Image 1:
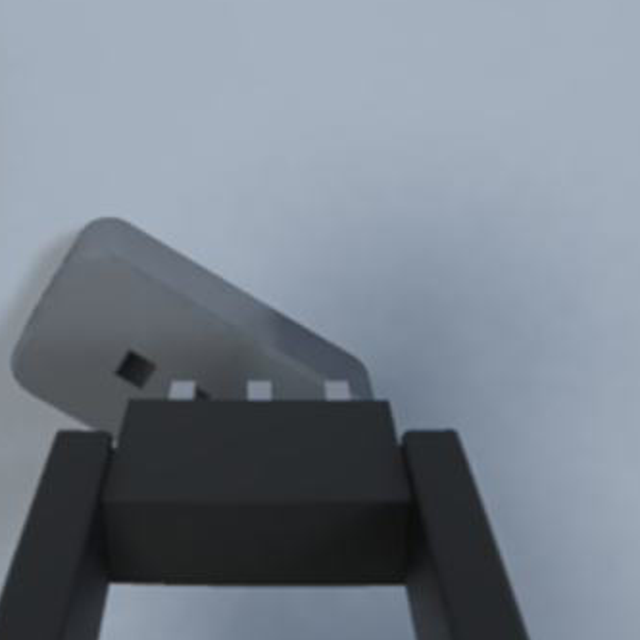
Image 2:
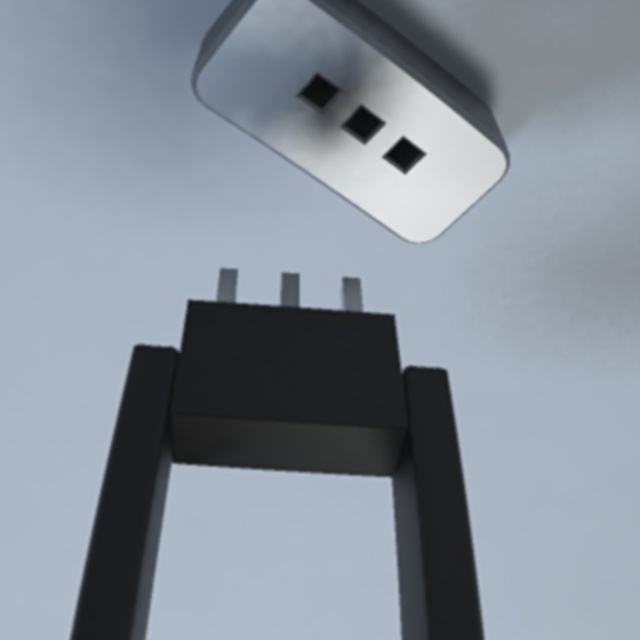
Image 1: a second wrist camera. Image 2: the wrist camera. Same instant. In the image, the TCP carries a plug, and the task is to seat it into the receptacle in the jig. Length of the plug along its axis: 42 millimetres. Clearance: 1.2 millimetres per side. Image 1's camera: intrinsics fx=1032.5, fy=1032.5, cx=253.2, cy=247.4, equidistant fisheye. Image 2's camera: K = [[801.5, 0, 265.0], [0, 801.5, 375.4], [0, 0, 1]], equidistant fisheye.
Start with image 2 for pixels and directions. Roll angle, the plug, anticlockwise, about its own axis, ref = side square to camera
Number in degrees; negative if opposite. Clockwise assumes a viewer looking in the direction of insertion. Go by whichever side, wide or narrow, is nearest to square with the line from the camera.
-4

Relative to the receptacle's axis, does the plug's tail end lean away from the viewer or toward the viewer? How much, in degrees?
1 deg away

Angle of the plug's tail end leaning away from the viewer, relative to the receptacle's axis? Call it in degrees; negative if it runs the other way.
1

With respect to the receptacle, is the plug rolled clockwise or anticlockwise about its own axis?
Anticlockwise

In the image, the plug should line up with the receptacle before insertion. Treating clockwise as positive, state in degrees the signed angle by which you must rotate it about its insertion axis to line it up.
+33°

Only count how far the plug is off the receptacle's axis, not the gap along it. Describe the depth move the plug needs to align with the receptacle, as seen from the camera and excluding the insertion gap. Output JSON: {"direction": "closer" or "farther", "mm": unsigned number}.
{"direction": "closer", "mm": 16.9}

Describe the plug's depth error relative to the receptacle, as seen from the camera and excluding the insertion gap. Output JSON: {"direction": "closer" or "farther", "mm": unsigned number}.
{"direction": "farther", "mm": 16.9}
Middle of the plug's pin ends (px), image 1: x=259, y=392
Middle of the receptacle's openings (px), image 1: x=188, y=402
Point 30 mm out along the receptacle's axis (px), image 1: x=178, y=484
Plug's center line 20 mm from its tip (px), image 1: x=258, y=455
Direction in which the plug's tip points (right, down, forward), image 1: [0.02, -0.32, 0.95]
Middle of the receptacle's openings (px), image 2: x=363, y=125
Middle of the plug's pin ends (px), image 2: x=289, y=279
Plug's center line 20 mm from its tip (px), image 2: x=288, y=350
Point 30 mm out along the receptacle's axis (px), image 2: x=371, y=197
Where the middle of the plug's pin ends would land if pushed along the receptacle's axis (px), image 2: x=292, y=192
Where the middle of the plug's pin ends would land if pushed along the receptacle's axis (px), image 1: x=259, y=312
